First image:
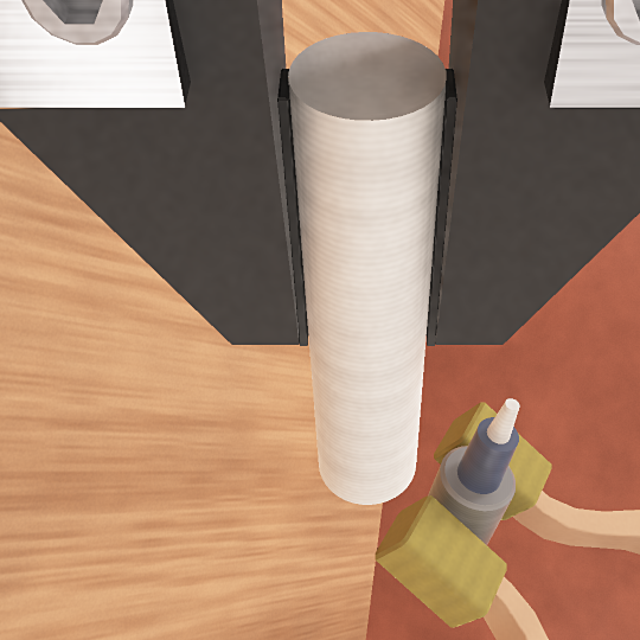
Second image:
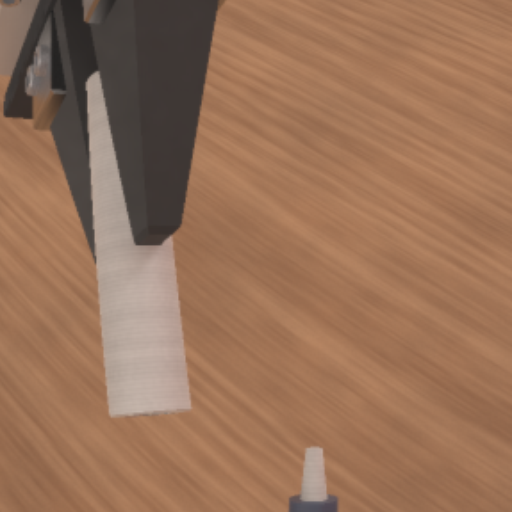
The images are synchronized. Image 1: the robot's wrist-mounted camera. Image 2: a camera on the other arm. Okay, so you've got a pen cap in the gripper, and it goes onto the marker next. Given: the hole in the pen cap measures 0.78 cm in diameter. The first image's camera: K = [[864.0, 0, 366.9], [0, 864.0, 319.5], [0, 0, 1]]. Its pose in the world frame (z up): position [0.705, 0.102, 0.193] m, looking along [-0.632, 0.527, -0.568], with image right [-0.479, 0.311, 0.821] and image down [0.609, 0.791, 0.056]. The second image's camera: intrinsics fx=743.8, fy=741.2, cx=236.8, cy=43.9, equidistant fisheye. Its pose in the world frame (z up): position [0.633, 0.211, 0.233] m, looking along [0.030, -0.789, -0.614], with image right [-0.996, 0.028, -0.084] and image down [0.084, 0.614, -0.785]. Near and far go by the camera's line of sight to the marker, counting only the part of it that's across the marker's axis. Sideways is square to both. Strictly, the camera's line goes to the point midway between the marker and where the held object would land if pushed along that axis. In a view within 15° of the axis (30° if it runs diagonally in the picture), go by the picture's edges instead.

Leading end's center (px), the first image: [367, 462]
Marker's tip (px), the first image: [512, 404]
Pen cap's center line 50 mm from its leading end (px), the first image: [367, 97]
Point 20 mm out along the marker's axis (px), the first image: [563, 297]
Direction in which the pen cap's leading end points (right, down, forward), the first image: [0.00, 0.66, 0.75]
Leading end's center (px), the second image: [150, 414]
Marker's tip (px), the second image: [314, 448]
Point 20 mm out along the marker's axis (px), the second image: [314, 290]
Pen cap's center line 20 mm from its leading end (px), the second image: [136, 278]
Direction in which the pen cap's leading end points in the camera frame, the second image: [0.13, 0.86, -0.49]
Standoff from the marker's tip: 2.5 mm
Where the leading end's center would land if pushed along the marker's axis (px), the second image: [150, 432]
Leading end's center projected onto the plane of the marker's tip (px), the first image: [363, 475]
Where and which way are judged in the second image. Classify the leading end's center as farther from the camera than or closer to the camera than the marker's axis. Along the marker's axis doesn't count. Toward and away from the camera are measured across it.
Farther
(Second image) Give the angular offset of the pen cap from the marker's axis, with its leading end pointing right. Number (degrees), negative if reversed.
8
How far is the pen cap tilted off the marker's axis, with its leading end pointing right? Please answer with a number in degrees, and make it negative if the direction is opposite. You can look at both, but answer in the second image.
8
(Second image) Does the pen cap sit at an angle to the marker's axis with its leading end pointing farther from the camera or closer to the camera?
Closer
